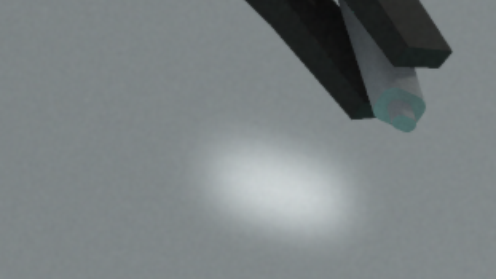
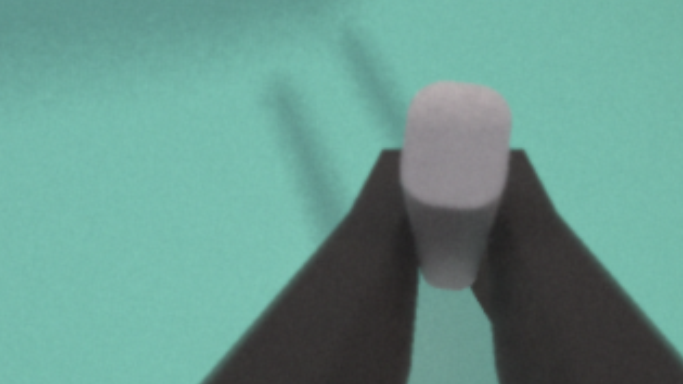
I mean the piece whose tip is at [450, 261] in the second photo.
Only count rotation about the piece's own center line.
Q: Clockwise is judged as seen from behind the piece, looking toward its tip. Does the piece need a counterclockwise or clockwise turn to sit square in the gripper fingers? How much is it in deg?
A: counterclockwise, 7°

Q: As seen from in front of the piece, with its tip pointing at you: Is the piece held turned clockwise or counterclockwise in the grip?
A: counterclockwise

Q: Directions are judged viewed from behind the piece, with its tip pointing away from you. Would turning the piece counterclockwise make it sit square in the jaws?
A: yes

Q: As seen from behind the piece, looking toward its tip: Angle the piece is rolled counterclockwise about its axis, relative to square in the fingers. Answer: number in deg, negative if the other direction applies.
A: -7
